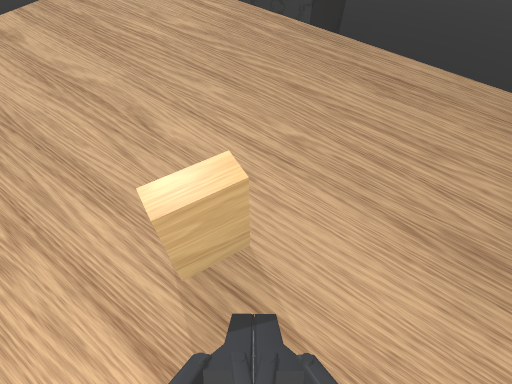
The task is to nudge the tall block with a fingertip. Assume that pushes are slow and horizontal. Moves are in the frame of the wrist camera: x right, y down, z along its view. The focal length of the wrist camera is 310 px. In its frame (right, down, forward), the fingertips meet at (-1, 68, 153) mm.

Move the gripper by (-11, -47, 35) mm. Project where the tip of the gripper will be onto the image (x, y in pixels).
(235, 226)

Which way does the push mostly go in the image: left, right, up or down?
up

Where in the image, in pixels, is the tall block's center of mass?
(203, 222)

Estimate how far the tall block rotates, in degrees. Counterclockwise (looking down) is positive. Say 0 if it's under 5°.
25
